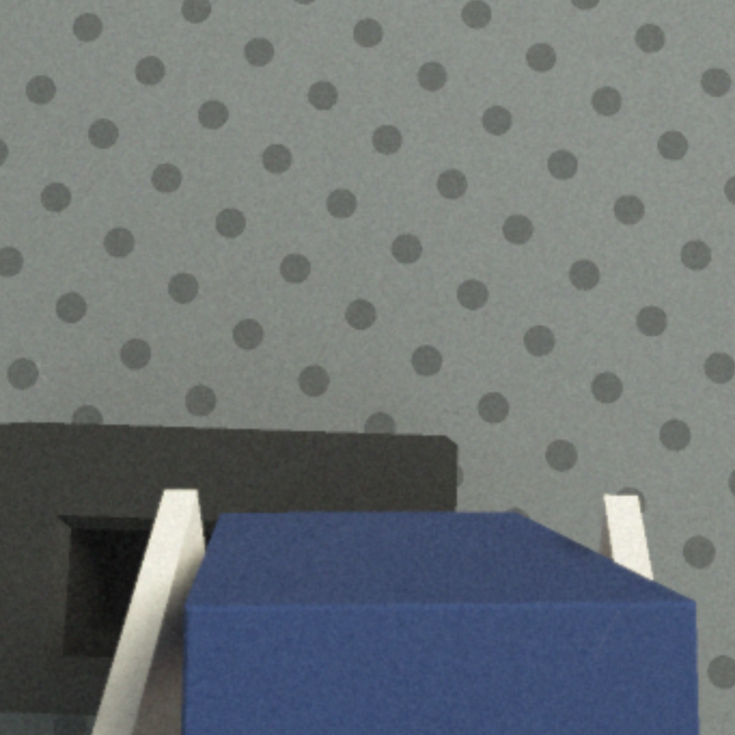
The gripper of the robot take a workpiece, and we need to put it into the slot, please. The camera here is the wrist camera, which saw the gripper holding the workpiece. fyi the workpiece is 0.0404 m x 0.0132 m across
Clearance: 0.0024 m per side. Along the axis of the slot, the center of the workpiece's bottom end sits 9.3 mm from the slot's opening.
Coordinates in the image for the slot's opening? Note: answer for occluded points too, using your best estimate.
(220, 599)
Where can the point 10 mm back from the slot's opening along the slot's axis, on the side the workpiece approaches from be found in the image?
(209, 611)
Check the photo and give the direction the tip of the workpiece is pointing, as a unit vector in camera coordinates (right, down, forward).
[-0.09, 0.13, 0.99]
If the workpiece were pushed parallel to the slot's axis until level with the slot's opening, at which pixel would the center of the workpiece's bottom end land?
(371, 553)
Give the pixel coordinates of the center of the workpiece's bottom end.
(369, 561)
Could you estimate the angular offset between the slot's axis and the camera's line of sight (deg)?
12 degrees
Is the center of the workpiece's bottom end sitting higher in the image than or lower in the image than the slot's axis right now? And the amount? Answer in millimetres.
Higher, 6 mm
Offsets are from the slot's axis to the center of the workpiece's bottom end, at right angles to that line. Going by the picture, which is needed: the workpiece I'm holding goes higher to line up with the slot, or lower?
lower
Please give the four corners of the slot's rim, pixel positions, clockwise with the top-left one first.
(67, 529), (380, 540), (375, 670), (58, 658)
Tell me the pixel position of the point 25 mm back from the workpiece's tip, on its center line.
(386, 591)
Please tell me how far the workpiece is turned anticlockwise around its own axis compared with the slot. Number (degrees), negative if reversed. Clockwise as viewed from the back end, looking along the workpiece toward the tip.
1
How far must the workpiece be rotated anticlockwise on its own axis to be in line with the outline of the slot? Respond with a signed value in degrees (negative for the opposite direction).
-1
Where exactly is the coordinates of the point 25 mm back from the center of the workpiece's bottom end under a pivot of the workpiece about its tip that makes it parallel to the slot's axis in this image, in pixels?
(364, 589)
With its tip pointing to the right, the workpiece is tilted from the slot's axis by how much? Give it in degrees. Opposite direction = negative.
-6
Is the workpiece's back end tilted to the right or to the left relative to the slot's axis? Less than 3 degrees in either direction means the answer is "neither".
Right
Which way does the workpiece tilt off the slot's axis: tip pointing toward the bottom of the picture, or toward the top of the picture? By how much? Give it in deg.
0 degrees
